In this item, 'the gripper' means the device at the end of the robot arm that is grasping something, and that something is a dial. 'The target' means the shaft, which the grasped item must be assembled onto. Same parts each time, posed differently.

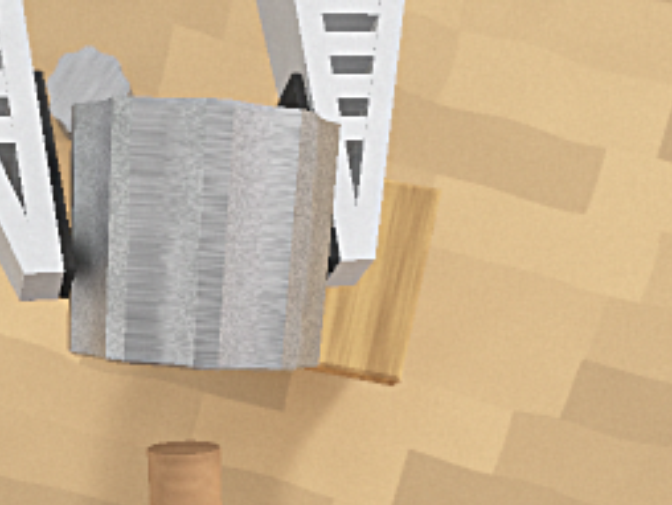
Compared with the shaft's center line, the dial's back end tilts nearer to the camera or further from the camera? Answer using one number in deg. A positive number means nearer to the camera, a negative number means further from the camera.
-2
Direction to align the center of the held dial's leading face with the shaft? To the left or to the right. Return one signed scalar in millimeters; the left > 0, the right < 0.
1.2
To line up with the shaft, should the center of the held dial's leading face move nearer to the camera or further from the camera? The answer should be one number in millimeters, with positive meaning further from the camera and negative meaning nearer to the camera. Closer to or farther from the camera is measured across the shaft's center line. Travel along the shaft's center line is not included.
-2.0
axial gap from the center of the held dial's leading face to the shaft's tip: 8.0 mm

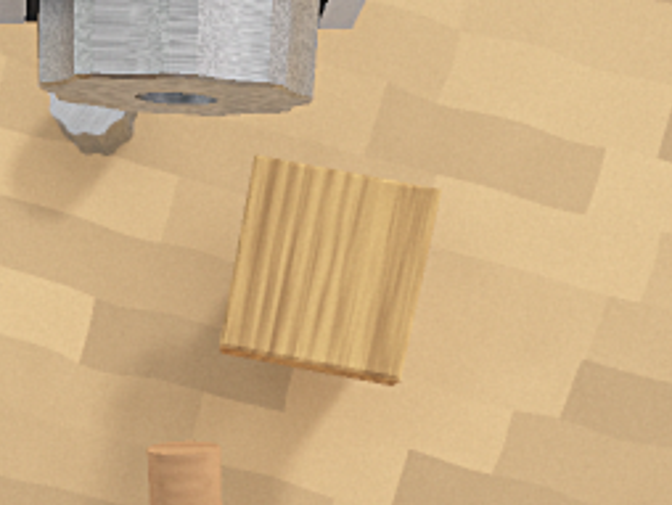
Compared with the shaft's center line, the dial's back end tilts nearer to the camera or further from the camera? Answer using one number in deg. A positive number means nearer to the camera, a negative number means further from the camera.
-1
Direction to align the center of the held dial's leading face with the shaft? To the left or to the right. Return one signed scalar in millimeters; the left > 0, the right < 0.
0.5
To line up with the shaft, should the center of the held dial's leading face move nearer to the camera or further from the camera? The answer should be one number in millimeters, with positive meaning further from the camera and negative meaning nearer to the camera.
-1.4
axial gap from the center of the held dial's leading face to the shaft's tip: 29.8 mm

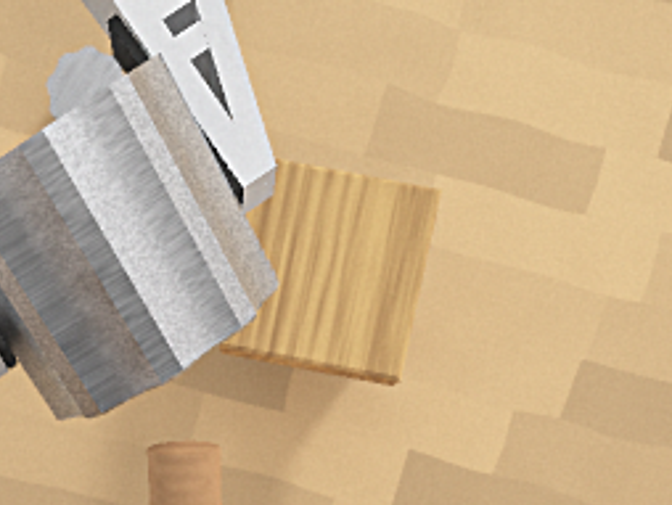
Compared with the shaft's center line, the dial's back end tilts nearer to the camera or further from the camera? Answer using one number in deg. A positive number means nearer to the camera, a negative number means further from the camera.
8
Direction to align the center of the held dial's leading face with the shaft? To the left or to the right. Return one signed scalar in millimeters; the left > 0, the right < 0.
-1.3
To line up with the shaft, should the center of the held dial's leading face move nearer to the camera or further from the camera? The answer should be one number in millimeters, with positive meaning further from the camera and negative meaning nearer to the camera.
1.2
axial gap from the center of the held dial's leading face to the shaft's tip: 9.2 mm

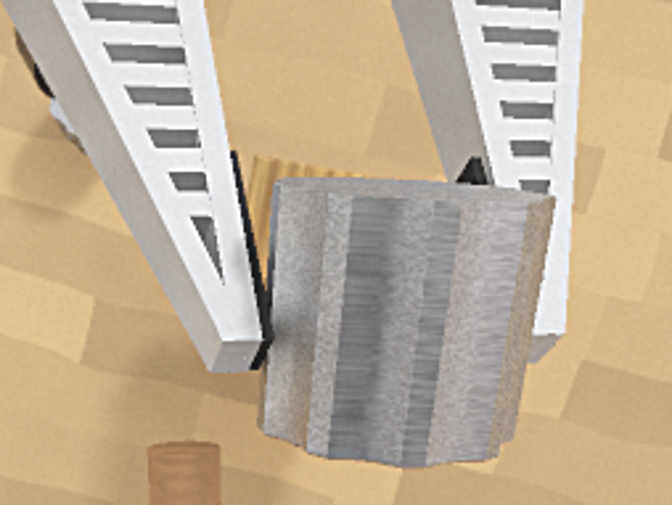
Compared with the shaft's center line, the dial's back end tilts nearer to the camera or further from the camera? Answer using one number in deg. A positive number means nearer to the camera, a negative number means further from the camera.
6
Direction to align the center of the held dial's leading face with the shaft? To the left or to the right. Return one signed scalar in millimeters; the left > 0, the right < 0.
18.4
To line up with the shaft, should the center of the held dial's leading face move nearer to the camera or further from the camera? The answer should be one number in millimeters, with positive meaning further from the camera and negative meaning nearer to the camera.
1.2
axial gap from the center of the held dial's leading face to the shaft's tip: 1.6 mm

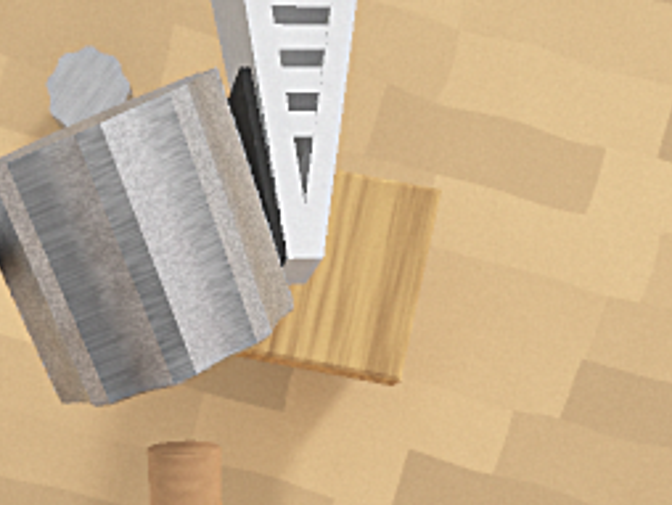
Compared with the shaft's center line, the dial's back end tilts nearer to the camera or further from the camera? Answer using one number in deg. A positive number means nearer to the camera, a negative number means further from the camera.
8
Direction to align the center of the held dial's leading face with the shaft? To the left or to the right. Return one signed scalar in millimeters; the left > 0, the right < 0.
-0.5
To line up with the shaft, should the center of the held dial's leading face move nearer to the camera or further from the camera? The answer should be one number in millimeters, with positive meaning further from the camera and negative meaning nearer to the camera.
-1.5
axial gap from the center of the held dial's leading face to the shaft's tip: 8.8 mm

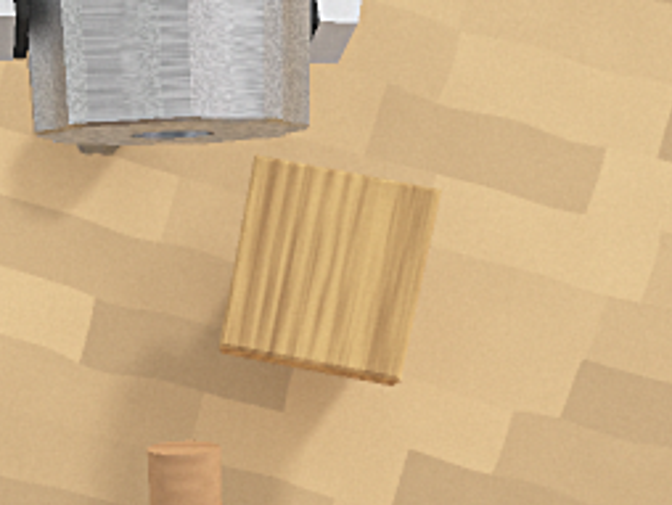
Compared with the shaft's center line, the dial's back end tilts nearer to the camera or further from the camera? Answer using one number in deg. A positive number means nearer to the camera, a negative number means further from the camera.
0
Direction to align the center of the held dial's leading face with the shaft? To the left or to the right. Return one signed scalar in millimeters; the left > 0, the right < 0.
0.0
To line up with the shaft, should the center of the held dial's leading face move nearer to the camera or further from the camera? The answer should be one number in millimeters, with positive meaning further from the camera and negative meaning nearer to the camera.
0.0
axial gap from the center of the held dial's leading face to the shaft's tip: 26.9 mm

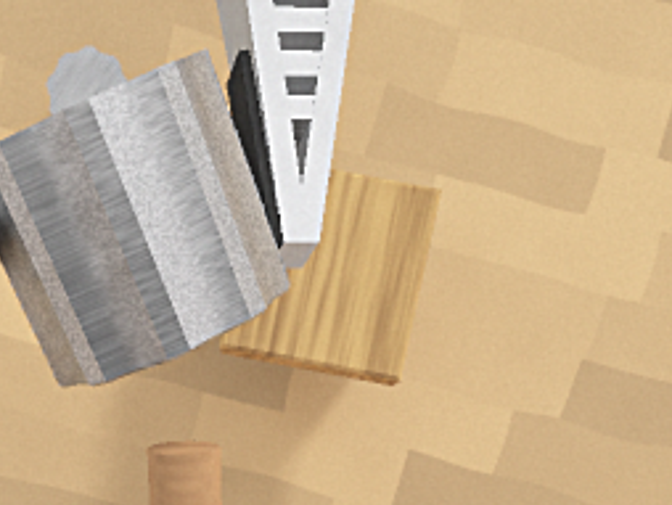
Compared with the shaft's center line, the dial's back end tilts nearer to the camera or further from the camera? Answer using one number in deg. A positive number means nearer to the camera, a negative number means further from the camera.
6
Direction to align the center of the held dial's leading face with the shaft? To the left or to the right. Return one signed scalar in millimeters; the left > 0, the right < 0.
-0.6
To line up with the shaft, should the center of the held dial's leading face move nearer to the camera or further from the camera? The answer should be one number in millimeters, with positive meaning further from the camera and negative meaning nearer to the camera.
-2.5
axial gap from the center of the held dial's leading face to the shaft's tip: 10.2 mm

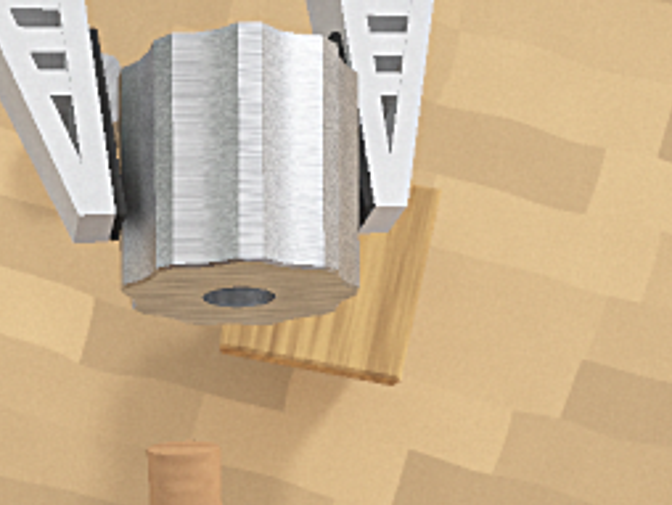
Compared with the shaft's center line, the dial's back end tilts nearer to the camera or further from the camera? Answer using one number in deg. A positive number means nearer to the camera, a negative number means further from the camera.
-19
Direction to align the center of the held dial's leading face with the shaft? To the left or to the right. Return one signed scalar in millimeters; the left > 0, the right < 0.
5.8
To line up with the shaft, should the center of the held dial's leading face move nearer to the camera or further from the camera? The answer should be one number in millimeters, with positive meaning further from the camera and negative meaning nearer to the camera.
-9.6
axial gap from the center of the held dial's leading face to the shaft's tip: 12.9 mm
